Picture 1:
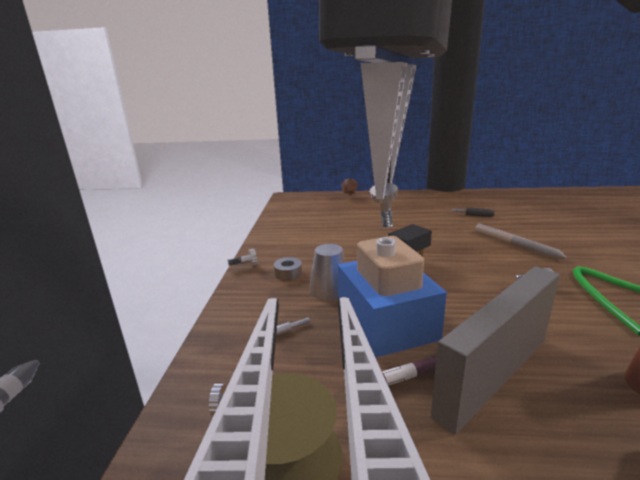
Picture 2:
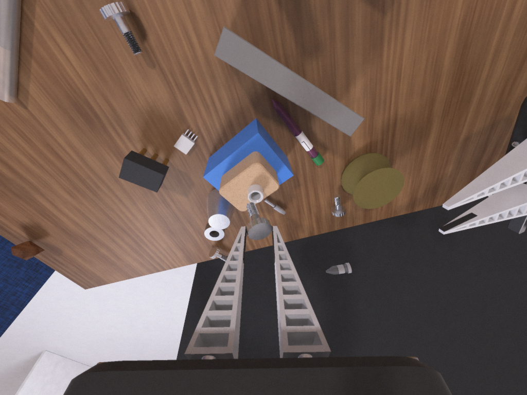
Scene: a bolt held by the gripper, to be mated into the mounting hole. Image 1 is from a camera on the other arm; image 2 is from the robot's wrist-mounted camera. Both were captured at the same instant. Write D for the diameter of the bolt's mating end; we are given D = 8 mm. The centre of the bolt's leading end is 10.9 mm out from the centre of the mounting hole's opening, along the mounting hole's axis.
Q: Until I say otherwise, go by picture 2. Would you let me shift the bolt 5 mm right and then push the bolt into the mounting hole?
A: No. Tilt the bolt's back end 12 degrees left and 4 degrees to the near side, pivoting on its tip. Then make that move, and guide it straight in.
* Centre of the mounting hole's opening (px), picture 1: (385, 241)
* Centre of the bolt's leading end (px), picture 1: (387, 225)
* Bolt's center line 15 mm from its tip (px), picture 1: (385, 207)
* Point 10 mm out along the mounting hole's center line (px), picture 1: (386, 228)
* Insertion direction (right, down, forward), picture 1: [0.05, 0.91, 0.42]
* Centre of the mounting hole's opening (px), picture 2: (255, 197)
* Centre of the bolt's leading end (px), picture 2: (250, 205)
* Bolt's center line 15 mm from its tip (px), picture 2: (255, 217)
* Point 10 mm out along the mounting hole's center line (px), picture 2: (256, 204)
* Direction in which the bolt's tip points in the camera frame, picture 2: [-0.28, -0.63, 0.72]
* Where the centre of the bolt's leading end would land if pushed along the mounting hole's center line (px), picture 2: (250, 197)
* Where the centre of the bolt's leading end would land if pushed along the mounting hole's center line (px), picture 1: (386, 238)
